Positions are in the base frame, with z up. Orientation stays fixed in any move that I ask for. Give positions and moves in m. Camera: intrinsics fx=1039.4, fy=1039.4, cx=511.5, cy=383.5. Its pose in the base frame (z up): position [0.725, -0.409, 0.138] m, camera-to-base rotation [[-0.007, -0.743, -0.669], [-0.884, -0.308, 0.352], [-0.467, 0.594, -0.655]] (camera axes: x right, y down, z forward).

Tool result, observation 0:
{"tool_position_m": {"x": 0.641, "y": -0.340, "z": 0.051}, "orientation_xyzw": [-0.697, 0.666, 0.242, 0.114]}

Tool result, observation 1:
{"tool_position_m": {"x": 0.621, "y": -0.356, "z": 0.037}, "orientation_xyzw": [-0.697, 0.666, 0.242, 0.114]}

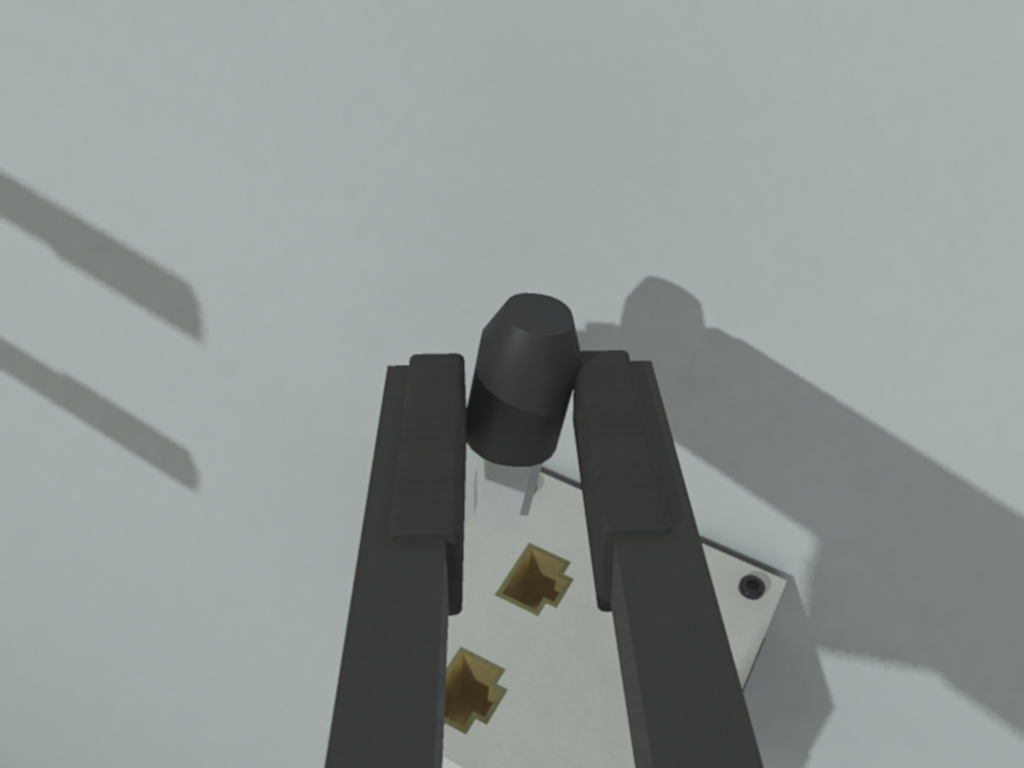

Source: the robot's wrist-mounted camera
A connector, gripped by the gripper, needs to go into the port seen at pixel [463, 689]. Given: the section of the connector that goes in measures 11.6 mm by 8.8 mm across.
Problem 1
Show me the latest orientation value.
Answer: [-0.697, 0.666, 0.242, 0.114]

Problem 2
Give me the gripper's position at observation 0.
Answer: {"x": 0.641, "y": -0.340, "z": 0.051}

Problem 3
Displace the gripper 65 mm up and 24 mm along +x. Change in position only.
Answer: {"x": 0.024, "y": 0.000, "z": 0.065}
